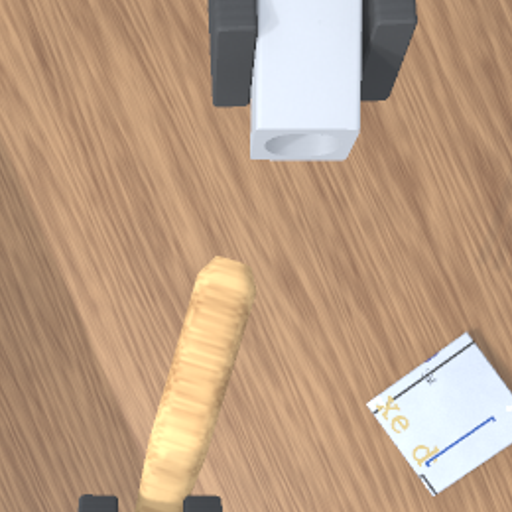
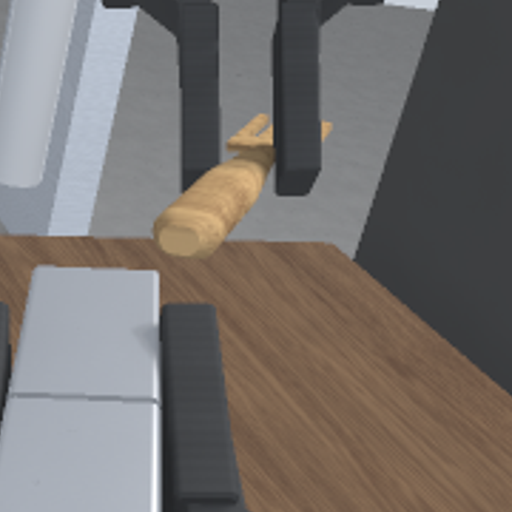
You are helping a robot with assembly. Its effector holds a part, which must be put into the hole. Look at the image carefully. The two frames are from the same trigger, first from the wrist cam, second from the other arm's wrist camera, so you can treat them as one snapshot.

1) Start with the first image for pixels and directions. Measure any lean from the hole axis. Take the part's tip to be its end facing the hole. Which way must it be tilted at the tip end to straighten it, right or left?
left

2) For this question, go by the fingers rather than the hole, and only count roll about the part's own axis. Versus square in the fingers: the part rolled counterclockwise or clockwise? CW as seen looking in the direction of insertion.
Counterclockwise

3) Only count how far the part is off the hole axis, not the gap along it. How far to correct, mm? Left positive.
-12.9 mm

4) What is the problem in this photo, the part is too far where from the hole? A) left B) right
A

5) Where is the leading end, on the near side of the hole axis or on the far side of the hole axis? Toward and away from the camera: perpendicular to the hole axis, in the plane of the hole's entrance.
Near side

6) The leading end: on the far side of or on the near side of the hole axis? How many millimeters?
Near side, 3.8 mm

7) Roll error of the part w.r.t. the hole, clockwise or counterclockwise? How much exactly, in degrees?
0°

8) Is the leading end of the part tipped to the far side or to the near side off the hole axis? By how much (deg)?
Near side, 7°

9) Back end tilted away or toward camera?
away
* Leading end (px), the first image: [233, 261]
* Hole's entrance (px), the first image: [302, 145]
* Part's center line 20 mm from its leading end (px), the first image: [202, 363]
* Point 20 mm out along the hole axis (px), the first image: [300, 251]
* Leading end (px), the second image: [179, 240]
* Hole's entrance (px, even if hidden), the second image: [95, 314]
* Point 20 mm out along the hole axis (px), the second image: [100, 258]
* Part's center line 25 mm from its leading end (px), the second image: [213, 205]
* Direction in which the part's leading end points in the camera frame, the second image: [-0.30, 0.31, -0.90]
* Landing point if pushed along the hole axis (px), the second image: [181, 302]
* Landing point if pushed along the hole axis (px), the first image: [234, 139]

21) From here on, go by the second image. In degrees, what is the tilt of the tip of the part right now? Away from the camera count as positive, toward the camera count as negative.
-8°

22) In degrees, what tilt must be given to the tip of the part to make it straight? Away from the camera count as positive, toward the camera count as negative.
+8°
